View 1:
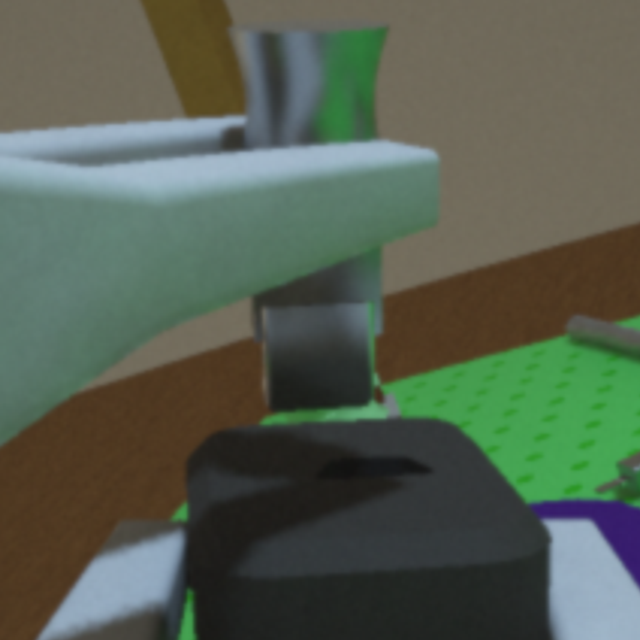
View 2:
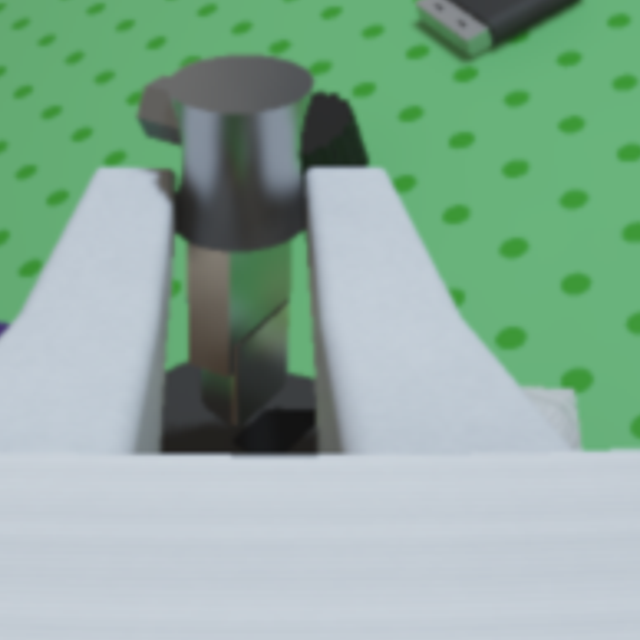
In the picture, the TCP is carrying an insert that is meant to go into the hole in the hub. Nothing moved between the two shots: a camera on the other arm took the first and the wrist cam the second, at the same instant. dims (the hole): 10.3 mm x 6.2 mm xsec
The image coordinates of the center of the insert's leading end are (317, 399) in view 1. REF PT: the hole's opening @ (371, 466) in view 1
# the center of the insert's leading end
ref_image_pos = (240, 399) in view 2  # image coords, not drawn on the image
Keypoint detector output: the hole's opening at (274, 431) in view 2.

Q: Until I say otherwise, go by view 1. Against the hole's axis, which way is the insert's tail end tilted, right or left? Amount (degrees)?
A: 0°
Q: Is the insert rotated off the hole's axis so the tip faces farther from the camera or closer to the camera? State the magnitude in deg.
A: Farther, 8°
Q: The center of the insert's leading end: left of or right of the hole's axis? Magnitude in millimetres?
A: Left, 4.6 mm
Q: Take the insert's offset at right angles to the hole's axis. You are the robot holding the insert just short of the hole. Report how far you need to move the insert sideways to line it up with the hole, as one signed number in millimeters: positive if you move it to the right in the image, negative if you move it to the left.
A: +4.6 mm
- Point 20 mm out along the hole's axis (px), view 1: (367, 238)
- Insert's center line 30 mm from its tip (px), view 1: (309, 48)
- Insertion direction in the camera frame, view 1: [0.02, 0.94, 0.35]
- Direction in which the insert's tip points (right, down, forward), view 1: [0.01, 0.88, 0.48]
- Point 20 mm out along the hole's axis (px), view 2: (253, 245)
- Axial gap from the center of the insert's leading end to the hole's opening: 6.2 mm
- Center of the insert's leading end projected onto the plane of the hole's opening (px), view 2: (247, 454)
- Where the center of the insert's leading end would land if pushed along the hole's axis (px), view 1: (319, 469)
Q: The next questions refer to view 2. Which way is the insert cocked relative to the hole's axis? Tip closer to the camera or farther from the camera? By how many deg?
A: Farther, 5°
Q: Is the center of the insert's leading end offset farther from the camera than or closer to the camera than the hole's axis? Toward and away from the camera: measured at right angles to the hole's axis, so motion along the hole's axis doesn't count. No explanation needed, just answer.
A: Closer
